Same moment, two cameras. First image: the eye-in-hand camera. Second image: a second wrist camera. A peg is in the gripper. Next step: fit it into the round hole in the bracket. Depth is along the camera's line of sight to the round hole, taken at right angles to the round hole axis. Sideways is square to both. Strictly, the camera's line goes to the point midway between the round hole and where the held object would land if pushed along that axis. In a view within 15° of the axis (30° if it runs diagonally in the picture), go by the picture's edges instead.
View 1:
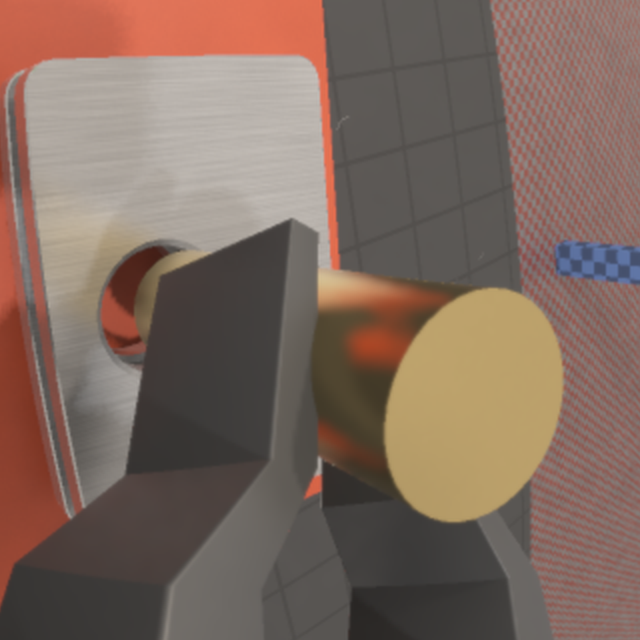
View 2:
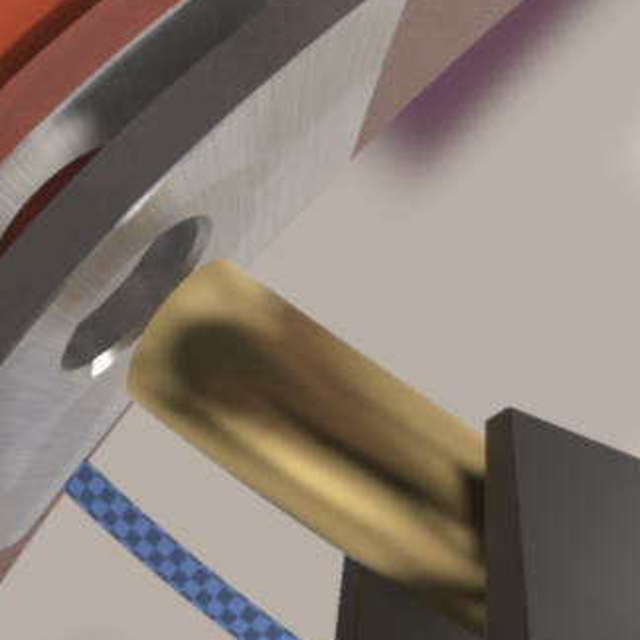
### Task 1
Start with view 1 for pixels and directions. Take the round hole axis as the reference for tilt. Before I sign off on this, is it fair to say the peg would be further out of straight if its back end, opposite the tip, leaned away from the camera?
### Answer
No

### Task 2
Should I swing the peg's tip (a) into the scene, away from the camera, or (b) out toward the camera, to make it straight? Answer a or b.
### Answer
b

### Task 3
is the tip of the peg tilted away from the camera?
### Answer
yes

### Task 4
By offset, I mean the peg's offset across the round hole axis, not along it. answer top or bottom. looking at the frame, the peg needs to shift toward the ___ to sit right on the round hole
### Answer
bottom

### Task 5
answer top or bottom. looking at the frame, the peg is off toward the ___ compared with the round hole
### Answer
top

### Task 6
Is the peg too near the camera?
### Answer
No

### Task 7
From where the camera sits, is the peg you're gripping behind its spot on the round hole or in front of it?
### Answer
Behind

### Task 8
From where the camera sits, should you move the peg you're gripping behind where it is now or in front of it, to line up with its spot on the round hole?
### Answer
In front
